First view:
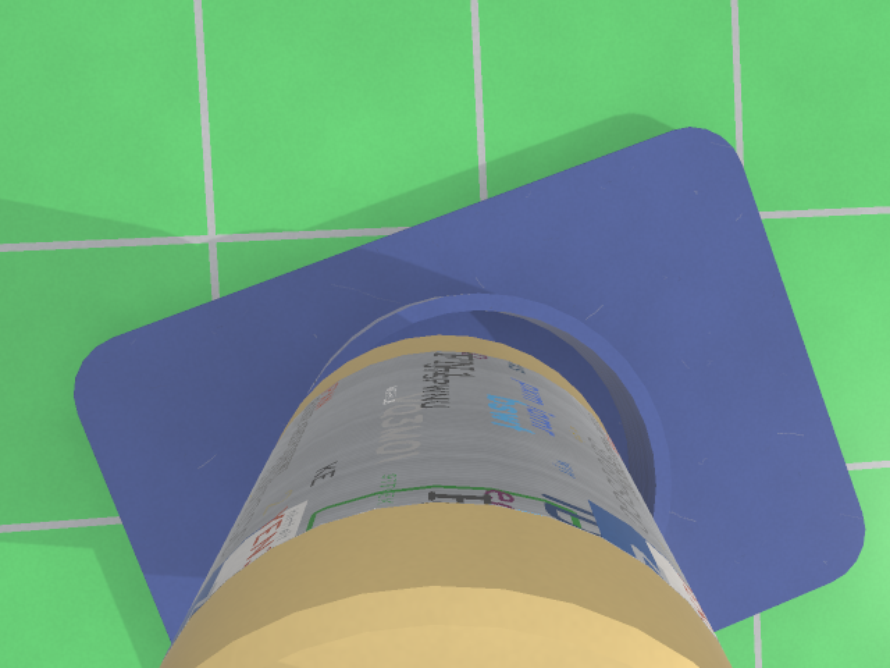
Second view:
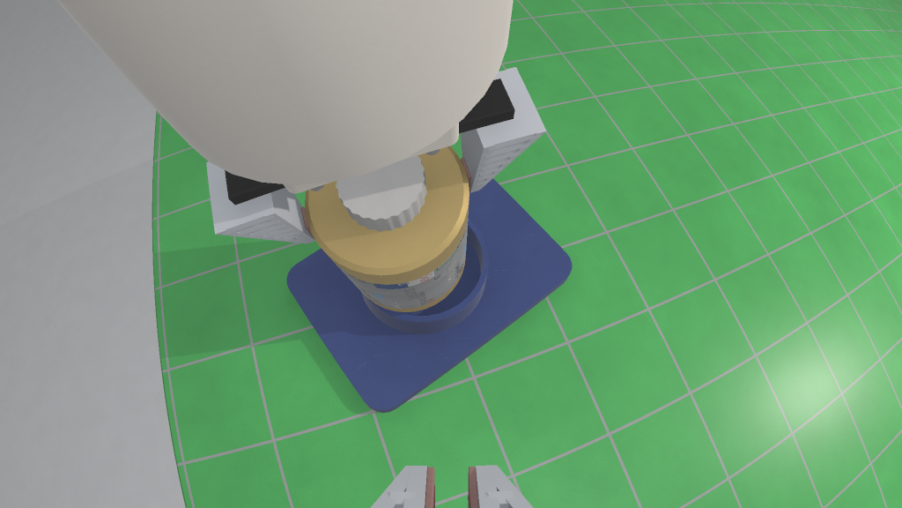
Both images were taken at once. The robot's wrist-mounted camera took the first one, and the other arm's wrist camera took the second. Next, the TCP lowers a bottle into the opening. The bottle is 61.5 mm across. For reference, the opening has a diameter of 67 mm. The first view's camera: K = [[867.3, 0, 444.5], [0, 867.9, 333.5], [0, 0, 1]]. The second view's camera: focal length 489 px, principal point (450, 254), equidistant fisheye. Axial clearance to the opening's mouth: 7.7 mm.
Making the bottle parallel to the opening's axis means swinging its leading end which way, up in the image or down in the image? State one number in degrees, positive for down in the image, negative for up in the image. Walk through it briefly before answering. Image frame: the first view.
Leading end at (444, 502)
30 mm back along its center line: (445, 591)
If it were straight, that would be at (466, 551)
The difference has a component of 41.6 px down in the image
At about 7.0 px/mm, that's 41.6 / 7.0 = 5.9 mm
Its back end leans asin(5.9 / 30) = 11° that way, so its leading end points up in the image
Answer: 11
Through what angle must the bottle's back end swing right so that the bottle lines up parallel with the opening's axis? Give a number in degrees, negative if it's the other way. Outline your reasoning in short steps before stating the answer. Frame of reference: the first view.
Leading end at (444, 502)
30 mm back along its center line: (445, 591)
If it were straight, that would be at (466, 551)
The difference has a component of 20.3 px left
At about 7.03 px/mm, that's 20.3 / 7.03 = 2.9 mm
Its back end leans asin(2.9 / 30) = 6° that way, so its leading end points right
Answer: 6
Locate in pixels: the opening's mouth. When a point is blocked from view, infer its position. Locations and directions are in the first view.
(480, 491)
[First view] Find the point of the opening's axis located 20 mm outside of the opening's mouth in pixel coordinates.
(497, 517)
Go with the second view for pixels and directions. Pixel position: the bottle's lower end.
(407, 254)
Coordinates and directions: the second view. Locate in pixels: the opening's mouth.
(421, 258)
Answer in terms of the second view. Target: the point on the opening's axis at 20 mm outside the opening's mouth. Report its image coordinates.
(419, 239)
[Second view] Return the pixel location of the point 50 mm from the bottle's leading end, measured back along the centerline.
(395, 222)
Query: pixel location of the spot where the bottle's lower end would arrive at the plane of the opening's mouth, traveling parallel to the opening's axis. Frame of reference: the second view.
(408, 261)
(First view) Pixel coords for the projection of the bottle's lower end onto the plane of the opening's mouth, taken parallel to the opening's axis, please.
(440, 492)
